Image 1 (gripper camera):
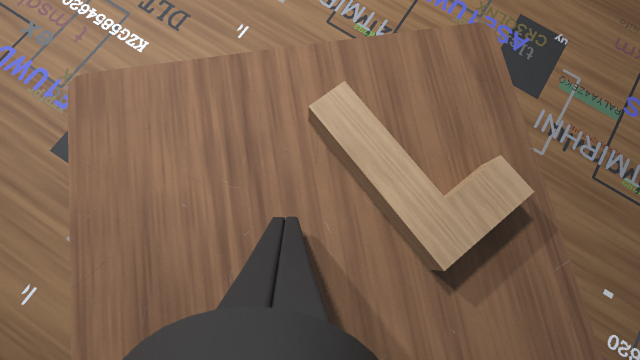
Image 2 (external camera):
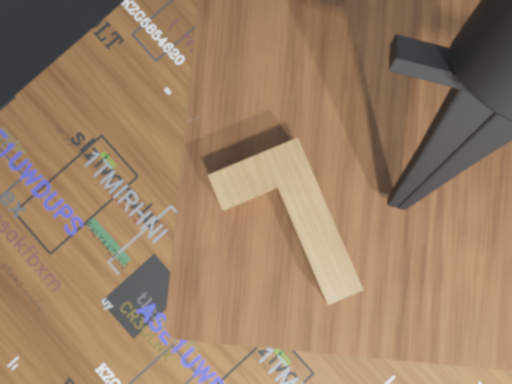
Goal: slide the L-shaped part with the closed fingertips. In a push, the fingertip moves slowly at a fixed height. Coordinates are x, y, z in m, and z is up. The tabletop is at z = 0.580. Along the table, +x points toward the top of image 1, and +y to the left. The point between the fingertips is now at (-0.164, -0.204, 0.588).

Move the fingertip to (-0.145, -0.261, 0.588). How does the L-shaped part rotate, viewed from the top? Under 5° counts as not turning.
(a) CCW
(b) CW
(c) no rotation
c

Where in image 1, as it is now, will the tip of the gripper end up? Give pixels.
(399, 185)

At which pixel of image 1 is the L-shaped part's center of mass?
(411, 181)

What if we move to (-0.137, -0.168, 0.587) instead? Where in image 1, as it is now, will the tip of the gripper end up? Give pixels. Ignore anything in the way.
(214, 168)

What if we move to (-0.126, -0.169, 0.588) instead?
(218, 148)

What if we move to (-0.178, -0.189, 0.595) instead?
(250, 253)
